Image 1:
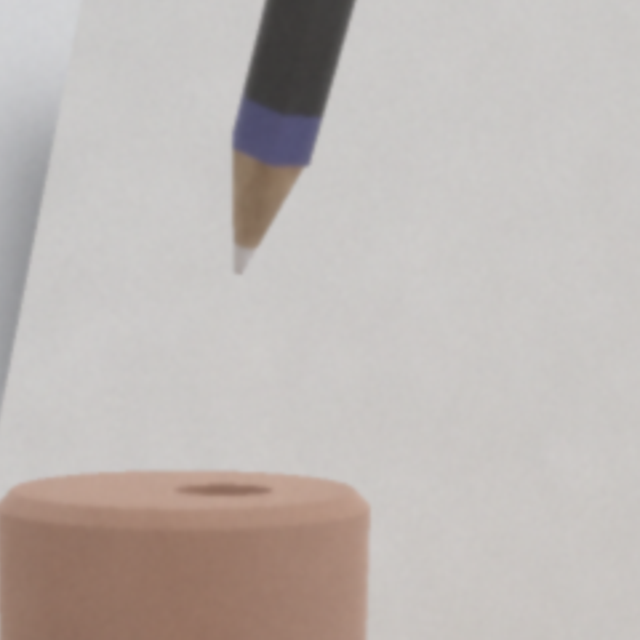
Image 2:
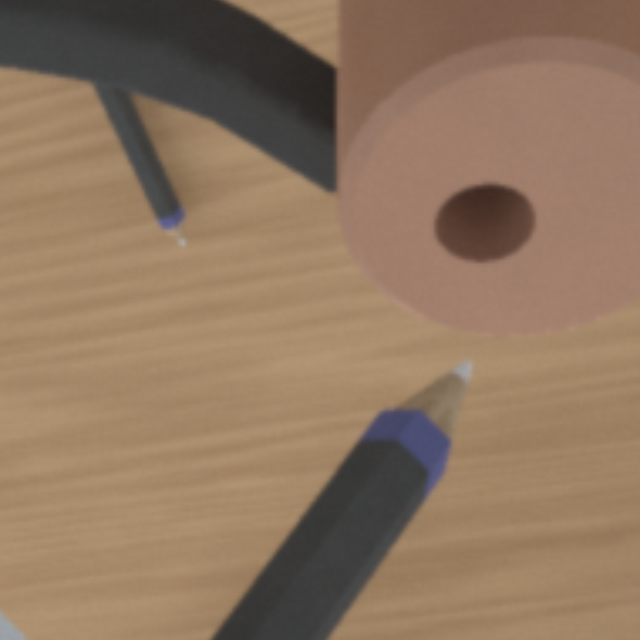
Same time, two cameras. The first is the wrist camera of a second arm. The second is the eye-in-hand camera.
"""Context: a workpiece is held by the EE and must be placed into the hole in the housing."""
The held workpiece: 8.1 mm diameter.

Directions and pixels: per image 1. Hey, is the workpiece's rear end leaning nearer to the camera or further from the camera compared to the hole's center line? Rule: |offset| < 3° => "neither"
nearer
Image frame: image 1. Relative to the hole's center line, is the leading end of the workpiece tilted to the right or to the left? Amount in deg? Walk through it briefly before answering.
Leading end at (237, 273)
20 mm back along its center line: (295, 54)
If it were straight, that would be at (240, 40)
The difference has a component of 54.0 px to the right
At about 11.51 px/mm, that's 54.0 / 11.51 = 4.7 mm
Its rear end leans asin(4.7 / 20) = 14° that way, so its leading end points to the left
=> 14° left
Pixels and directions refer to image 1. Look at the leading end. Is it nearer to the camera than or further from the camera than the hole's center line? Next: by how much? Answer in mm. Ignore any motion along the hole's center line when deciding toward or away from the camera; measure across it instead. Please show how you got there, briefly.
Image 1: leading end at (237, 273), hole at (223, 490)
Image 2: leading end at (468, 364), hole at (484, 223)
Let g be the gap along the axis, d the offset away from image 1's camera, and s the offset to the right in image 1
s ≈ 1.2 mm
In image 1 it looks 19.7 mm out along the axis: 0.99 g + 0.11 d = 19.7
In image 2 it looks -2.3 mm across the axis (right is positive): 0.72 d - 0.7 s = -2.3
Solving: g = 20.1 mm, d = -2.0 mm
=> 2.0 mm nearer
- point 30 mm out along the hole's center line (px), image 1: (225, 161)
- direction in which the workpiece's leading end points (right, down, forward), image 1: [-0.22, 0.76, 0.61]
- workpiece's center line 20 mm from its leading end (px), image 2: (371, 499)
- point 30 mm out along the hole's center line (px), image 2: (498, 443)
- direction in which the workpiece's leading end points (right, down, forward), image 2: [0.52, -0.67, 0.53]
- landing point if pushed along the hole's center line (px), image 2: (460, 221)
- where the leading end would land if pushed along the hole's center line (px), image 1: (235, 492)
